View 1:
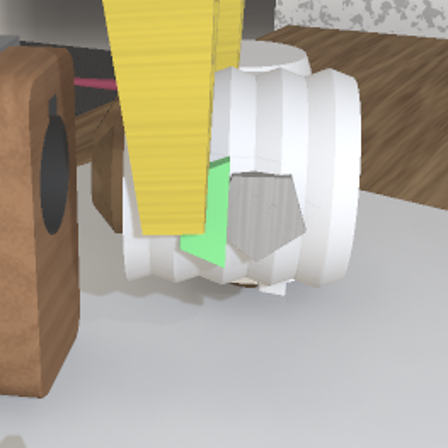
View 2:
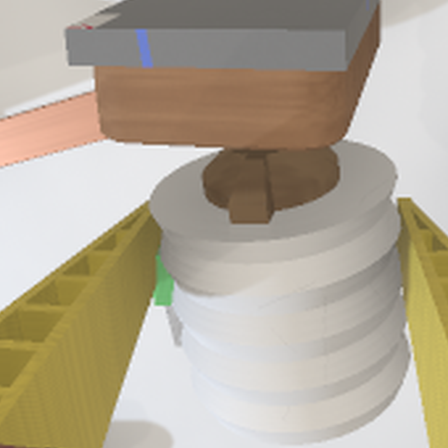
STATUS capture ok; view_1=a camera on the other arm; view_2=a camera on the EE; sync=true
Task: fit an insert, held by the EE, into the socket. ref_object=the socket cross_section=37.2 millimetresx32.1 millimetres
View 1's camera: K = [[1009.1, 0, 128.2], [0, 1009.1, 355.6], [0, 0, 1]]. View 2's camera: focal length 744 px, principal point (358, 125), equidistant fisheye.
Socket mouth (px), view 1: (55, 175)
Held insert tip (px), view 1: (94, 174)
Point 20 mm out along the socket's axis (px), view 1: (128, 179)
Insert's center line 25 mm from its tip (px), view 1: (186, 176)
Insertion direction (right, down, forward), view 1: [-0.98, -0.08, 0.16]
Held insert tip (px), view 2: (266, 140)
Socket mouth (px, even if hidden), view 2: (243, 98)
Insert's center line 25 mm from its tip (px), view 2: (280, 238)
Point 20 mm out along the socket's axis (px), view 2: (248, 181)
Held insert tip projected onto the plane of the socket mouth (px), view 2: (264, 98)
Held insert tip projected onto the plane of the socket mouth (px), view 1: (59, 172)

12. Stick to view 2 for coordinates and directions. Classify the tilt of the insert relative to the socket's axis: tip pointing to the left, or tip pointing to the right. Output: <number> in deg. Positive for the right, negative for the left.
-5

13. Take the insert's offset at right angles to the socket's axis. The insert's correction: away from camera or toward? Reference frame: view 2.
Away from the camera.

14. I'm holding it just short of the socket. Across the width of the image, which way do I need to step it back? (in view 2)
To the left.

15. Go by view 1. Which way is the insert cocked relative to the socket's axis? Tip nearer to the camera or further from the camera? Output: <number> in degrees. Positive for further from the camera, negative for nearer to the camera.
-5

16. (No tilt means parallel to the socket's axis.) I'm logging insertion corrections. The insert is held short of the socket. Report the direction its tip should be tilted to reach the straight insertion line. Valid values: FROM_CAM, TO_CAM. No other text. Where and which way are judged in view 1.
FROM_CAM

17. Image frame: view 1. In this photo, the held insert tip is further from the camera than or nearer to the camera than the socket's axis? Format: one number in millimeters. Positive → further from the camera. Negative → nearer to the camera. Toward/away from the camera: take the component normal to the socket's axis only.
4.5

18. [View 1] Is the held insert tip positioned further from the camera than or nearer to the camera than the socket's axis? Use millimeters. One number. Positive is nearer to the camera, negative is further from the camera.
-4.5

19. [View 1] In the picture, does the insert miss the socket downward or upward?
It misses upward in the picture.
